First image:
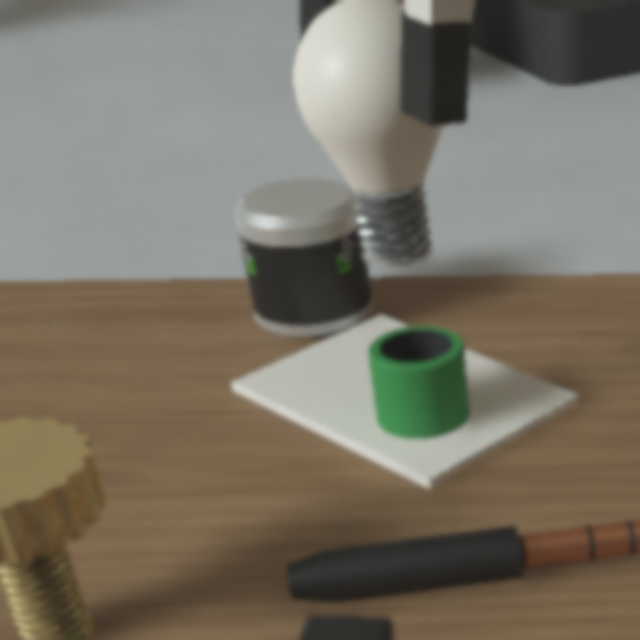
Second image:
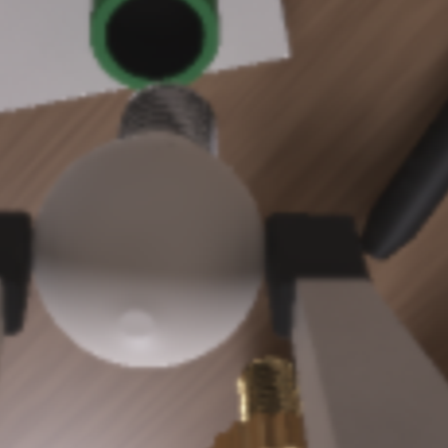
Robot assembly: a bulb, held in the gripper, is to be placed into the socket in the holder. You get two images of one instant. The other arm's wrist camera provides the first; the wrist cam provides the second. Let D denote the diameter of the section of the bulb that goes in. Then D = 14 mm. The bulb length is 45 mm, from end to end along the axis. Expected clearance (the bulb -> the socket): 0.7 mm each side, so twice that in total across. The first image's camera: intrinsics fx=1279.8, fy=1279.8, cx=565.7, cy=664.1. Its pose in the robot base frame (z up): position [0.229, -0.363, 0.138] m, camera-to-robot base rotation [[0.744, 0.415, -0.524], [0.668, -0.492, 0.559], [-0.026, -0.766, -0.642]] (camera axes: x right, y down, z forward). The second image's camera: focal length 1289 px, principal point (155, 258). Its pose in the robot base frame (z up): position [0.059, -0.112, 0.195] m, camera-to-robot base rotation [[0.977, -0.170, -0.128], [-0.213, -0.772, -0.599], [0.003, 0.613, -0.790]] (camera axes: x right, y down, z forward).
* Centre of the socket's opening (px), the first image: (415, 345)
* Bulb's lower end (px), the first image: (398, 255)
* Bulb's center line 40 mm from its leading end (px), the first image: (366, 30)
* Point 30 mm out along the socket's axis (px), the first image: (400, 201)
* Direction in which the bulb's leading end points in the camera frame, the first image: [0.07, 0.82, 0.57]
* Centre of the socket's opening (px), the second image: (154, 36)
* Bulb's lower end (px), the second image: (169, 122)
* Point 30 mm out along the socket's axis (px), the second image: (155, 142)
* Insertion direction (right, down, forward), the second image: [0.00, -0.61, 0.79]
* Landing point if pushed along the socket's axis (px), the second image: (167, 52)
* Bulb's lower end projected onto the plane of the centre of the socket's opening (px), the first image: (409, 353)

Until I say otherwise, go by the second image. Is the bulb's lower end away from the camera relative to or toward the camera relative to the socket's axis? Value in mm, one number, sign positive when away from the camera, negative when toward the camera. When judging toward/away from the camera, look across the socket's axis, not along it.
+2.7

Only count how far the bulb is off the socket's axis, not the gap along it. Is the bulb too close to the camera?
No.

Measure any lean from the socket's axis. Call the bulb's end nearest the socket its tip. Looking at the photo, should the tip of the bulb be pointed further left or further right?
It should be pointed further left.

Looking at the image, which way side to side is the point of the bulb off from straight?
Right
